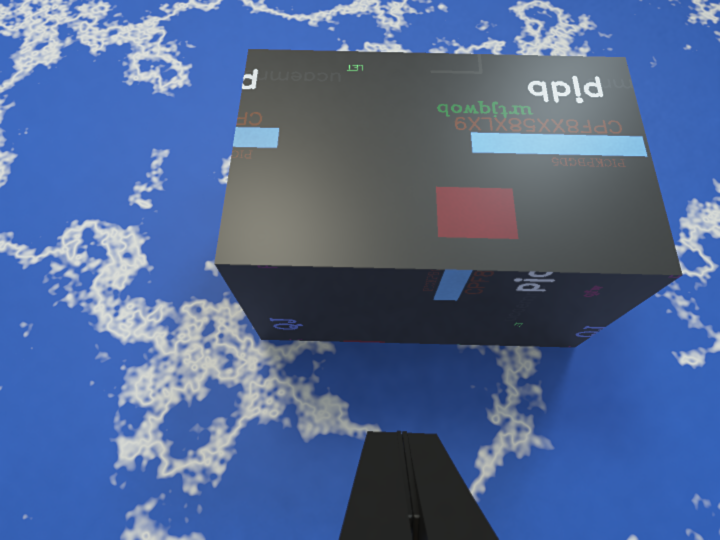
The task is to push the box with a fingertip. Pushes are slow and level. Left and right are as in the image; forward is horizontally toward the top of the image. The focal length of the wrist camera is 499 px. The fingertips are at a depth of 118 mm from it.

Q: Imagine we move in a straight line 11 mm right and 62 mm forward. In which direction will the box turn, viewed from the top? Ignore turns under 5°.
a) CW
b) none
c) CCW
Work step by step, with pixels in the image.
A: The push goes from [400, 446] to [430, 218].
In the image, it goes mostly up.
The center of mass is at [426, 211]. Projected to the push's height, it's at [431, 189].
The push's line passes through the center of mass.
Pushing up, through the center of mass, slides it with almost no turn.
Answer: b

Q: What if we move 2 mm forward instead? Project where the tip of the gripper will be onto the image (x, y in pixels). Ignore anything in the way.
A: [400, 436]
